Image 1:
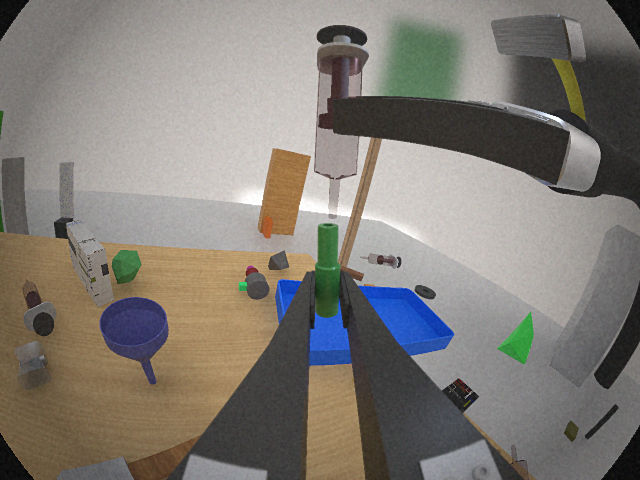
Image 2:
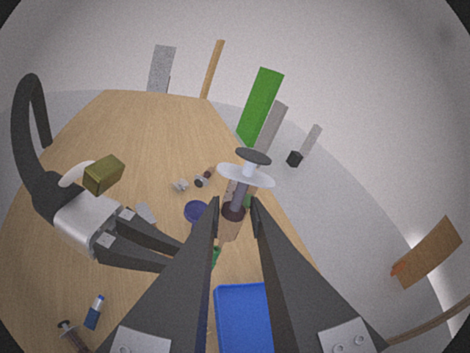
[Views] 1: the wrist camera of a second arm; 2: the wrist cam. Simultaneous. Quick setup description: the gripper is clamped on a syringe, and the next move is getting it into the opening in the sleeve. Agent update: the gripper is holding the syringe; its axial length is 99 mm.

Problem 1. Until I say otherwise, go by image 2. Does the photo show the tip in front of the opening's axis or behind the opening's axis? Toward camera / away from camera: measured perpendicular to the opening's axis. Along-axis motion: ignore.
in front
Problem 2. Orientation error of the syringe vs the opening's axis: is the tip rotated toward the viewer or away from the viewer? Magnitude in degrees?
away, 4°
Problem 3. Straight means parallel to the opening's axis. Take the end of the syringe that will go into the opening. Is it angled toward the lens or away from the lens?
Away from the lens
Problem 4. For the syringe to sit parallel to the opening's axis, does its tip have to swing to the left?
yes
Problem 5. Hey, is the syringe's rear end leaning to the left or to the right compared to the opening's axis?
left
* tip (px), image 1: (332, 217)
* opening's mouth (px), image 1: (328, 225)
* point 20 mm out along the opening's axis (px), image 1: (328, 186)
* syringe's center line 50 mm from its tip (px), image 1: (338, 121)
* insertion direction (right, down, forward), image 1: [0.00, 0.96, 0.27]
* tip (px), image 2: (218, 248)
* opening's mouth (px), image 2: (216, 249)
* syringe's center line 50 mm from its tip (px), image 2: (233, 210)
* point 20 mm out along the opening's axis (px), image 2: (222, 235)
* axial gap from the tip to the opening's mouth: 4 mm
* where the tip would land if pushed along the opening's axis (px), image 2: (217, 251)
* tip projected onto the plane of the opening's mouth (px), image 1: (332, 224)
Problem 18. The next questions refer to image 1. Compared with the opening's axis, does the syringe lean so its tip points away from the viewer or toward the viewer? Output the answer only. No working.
away
